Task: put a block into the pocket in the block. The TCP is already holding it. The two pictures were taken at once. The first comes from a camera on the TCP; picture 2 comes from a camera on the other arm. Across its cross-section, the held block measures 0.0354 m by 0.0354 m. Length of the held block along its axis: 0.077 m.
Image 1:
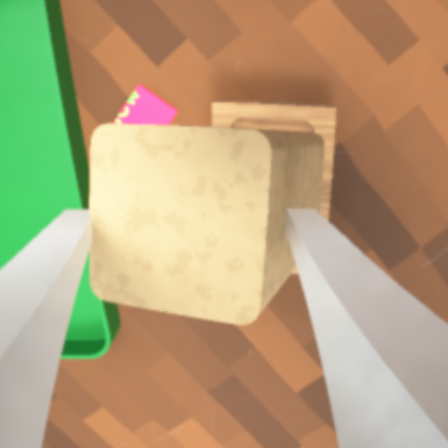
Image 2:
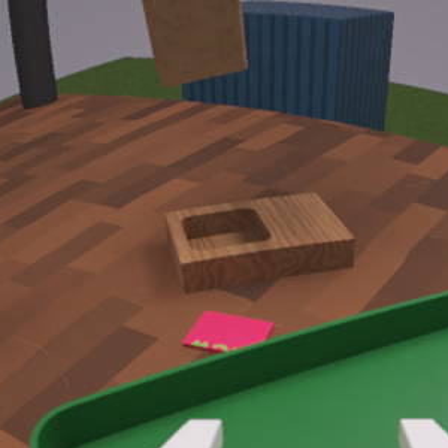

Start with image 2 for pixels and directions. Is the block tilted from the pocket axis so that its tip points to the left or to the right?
Right

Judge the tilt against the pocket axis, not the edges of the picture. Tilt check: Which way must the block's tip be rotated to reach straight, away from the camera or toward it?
The tip must be rotated 13° toward the camera.

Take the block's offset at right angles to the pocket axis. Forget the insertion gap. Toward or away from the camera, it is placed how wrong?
Too much toward the camera

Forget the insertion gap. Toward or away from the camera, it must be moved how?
Away from the camera
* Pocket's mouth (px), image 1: (271, 159)
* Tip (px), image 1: (267, 185)
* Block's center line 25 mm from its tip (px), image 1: (246, 193)
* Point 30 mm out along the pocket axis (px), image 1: (269, 173)
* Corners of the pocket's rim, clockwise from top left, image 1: (230, 116), (315, 120), (310, 202), (229, 197)
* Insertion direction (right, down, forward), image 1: [0.19, -0.32, 0.93]
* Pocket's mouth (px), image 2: (224, 227)
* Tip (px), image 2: (199, 63)
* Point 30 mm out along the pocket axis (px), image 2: (222, 172)
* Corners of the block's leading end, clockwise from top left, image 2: (153, 59), (230, 42), (249, 69), (164, 88)
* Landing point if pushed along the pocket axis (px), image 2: (208, 230)
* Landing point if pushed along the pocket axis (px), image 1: (272, 143)
